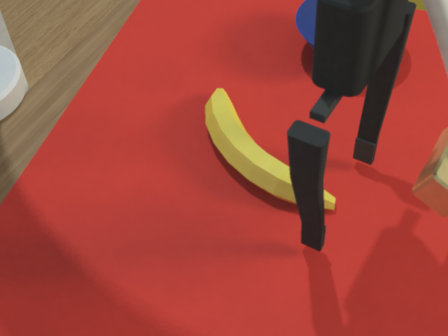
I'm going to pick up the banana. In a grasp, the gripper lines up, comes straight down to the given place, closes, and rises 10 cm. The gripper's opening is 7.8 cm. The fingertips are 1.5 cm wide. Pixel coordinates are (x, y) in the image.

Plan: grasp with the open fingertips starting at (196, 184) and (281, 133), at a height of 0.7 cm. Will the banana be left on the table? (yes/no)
no
